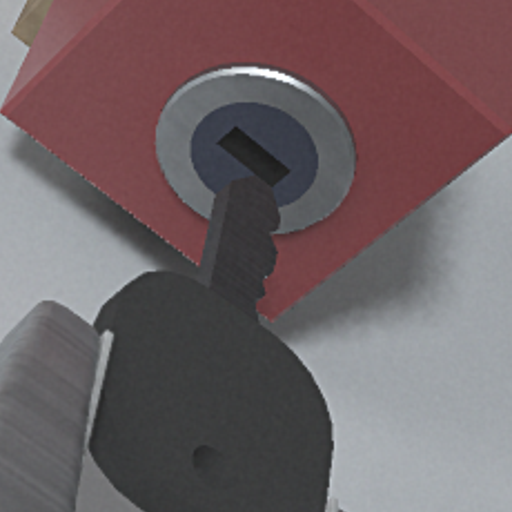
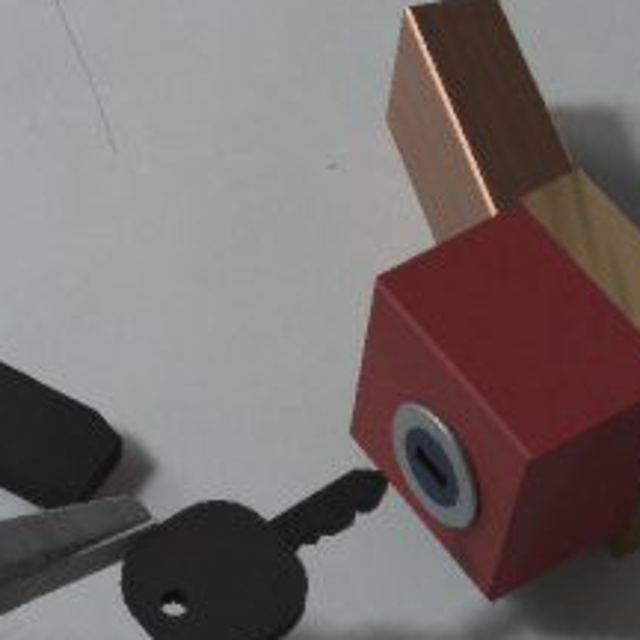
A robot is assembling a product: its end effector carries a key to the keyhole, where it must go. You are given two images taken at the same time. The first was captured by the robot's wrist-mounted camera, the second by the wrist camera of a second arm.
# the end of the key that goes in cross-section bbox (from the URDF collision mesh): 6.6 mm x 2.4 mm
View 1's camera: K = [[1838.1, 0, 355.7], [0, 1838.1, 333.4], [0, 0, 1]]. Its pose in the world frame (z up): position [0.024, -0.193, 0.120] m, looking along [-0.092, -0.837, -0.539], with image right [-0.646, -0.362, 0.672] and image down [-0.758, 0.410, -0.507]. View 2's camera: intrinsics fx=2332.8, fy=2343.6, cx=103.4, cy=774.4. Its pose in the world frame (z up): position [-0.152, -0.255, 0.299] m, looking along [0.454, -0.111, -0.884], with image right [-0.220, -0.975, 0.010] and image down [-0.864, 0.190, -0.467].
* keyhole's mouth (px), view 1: (254, 156)
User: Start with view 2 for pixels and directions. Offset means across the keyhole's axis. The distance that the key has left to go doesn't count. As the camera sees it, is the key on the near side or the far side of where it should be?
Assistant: the near side
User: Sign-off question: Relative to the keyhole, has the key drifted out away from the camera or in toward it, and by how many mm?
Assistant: In toward the camera, 2.3 mm
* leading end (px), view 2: (383, 479)
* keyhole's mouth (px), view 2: (431, 467)
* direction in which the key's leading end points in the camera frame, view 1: [0.08, -0.67, 0.73]
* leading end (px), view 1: (255, 188)
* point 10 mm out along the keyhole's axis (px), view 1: (236, 218)
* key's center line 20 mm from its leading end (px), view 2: (271, 549)
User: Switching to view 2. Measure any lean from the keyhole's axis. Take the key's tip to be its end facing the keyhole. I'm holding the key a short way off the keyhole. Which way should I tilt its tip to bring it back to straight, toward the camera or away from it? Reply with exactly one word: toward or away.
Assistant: toward
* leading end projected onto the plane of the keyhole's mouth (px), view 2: (432, 453)
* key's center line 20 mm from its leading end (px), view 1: (226, 333)
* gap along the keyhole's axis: 8.4 mm
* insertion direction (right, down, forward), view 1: [0.12, -0.64, 0.76]
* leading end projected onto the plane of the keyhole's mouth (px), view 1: (269, 137)
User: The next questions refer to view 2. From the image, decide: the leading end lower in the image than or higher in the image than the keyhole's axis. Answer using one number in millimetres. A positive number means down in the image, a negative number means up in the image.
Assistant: -1.7
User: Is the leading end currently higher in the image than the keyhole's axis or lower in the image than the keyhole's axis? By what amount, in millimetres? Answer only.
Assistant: 1.7 mm higher
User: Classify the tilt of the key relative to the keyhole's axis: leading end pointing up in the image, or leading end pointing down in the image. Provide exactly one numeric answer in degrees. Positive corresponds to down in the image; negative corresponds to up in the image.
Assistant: -3
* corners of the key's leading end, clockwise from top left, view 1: (238, 189), (255, 174), (271, 187), (254, 201)
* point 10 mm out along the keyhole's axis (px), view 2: (374, 498)
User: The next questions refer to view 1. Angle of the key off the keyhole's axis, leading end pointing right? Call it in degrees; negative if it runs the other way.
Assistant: -3
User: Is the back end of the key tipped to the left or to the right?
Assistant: right
